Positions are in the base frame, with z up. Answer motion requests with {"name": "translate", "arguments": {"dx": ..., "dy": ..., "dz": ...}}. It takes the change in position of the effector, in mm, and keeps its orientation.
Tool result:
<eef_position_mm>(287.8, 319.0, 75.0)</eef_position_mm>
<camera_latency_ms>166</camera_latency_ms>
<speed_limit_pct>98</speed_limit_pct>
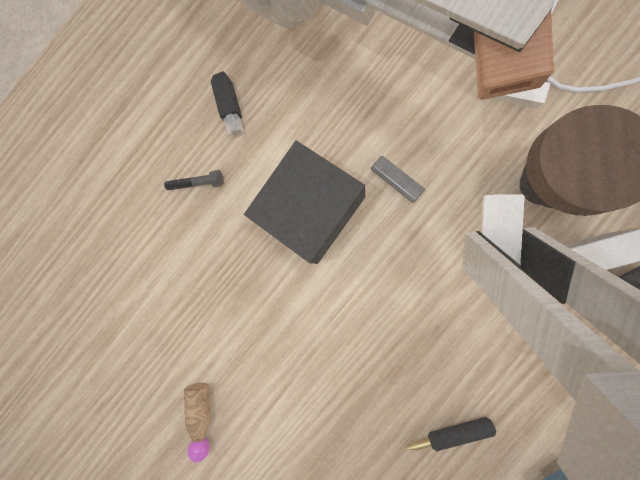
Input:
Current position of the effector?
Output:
(287.8, 319.0, 75.0)

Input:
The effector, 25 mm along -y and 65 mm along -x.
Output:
{"name": "translate", "arguments": {"dx": -65.0, "dy": -25.0, "dz": 0.0}}

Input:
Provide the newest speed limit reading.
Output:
98%
